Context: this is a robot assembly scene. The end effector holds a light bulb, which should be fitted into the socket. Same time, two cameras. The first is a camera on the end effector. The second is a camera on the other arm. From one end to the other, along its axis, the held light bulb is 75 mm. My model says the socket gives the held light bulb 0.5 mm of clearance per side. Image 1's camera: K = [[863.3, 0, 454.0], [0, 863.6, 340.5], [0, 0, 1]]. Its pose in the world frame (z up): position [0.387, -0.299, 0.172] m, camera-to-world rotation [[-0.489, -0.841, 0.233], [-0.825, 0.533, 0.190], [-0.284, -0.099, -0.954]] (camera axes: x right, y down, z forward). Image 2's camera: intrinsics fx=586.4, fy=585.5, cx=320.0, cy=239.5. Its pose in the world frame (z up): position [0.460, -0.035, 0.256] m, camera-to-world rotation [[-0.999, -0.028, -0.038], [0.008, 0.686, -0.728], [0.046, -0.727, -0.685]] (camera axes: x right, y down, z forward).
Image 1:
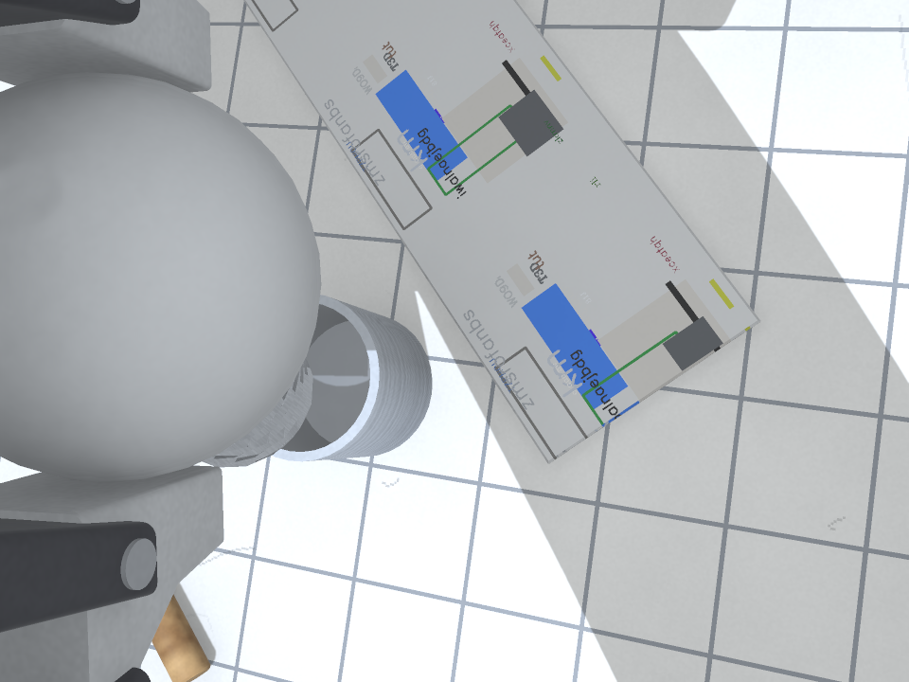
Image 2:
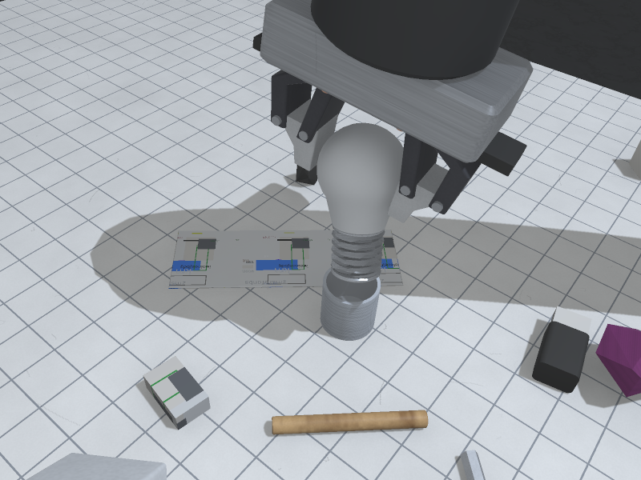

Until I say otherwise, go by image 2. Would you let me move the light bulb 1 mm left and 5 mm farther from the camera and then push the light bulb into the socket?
No. Tilt the light bulb's rear end 3 deg right and 19 deg closer to the camera, pivoting on its leading end. Then make that move, and guide it straight in.
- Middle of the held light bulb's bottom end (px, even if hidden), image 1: (237, 391)
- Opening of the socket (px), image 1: (300, 376)
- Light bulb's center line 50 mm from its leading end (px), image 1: (131, 291)
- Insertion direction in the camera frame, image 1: [0.28, 0.10, 0.95]
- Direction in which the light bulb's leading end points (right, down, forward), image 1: [-0.01, 0.28, 0.96]
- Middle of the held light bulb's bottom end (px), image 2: (355, 271)
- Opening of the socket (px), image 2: (351, 282)
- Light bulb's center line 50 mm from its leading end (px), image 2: (361, 176)
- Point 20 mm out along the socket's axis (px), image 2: (355, 255)
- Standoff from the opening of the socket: 14 mm
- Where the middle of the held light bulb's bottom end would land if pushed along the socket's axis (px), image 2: (353, 290)
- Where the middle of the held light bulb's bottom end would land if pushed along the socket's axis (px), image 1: (277, 394)
